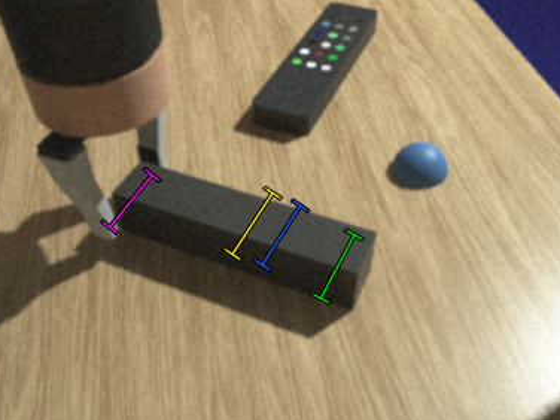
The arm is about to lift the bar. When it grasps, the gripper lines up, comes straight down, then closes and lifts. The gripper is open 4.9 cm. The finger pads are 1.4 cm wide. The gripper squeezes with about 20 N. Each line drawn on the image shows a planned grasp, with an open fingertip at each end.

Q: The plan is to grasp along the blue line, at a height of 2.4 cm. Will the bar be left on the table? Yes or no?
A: No
